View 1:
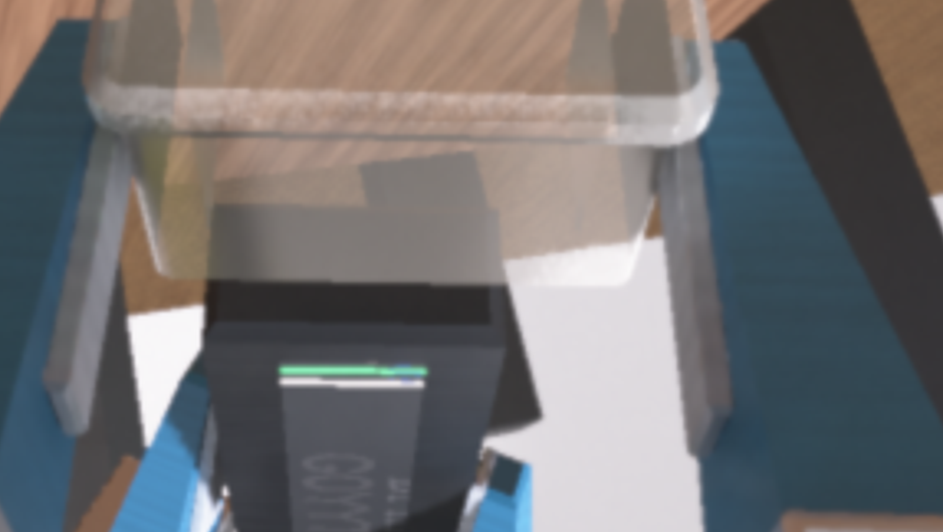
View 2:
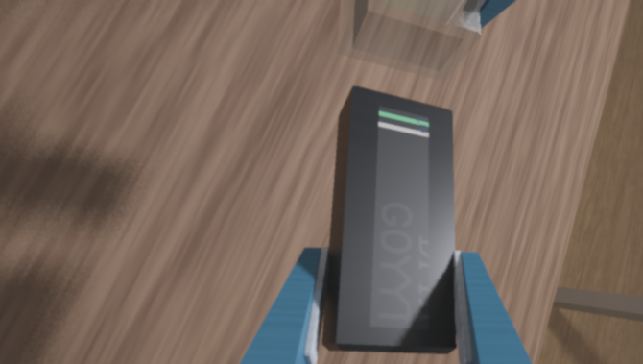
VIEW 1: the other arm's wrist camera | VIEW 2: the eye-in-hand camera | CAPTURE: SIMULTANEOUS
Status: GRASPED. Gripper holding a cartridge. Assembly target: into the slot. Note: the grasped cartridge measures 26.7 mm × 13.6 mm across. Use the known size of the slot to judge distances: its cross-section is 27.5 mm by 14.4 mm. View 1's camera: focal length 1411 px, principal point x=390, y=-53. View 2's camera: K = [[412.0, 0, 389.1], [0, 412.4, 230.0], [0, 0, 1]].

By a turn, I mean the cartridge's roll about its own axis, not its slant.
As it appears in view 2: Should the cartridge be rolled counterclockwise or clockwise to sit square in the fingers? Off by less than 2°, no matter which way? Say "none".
Counterclockwise

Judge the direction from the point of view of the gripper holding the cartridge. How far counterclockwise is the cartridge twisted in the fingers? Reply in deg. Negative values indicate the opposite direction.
-21

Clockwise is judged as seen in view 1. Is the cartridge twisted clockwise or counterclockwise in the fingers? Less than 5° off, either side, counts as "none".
Counterclockwise
